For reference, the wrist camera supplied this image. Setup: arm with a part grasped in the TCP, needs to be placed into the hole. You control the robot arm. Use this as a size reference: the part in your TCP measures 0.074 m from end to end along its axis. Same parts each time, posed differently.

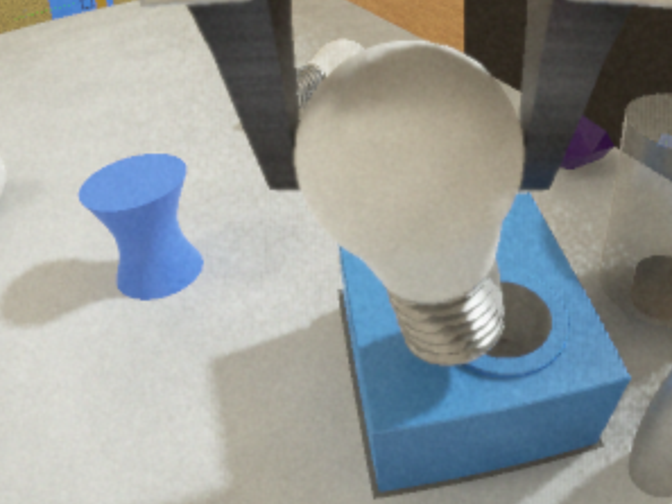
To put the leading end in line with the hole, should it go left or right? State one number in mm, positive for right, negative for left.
12.2
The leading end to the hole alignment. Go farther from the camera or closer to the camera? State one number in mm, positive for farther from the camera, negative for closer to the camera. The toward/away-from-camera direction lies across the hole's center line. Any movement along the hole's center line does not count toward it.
10.8
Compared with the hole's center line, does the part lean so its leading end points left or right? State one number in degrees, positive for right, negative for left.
11
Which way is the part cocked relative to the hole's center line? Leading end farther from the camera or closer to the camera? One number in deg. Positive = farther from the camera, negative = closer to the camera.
4
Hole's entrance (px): (502,317)
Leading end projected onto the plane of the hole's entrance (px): (452,343)

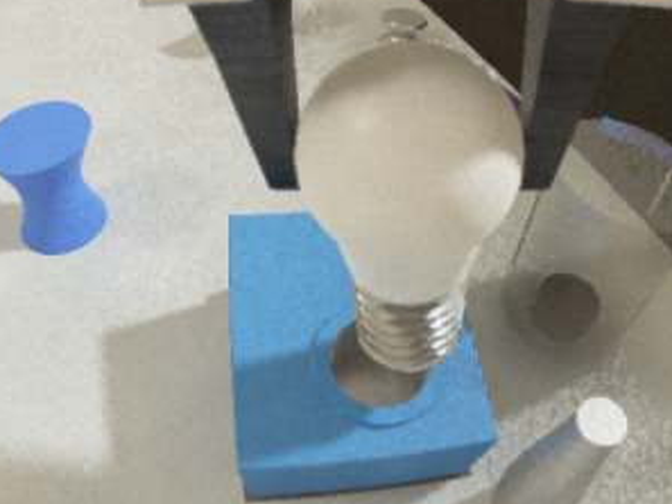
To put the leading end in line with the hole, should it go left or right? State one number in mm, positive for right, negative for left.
-4.7
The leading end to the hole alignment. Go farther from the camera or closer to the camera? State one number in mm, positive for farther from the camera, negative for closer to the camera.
-3.0
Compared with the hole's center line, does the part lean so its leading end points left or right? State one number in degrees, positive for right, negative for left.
12
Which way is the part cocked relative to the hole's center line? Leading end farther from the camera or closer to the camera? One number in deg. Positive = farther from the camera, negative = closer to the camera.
-8
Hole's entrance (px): (380,359)
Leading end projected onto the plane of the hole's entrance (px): (400,355)
